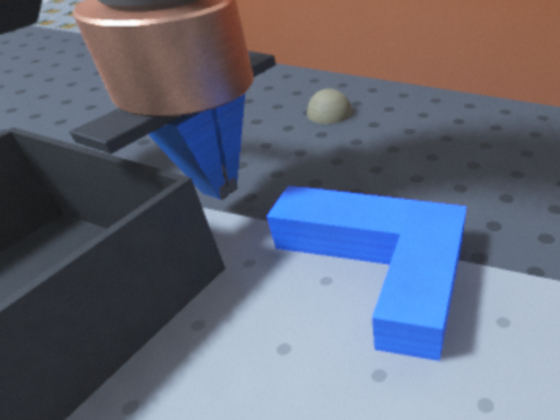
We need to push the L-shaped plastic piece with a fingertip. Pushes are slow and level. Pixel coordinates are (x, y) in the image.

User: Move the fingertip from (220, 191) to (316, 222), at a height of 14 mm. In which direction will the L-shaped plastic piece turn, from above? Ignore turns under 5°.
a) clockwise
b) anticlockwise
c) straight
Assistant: c
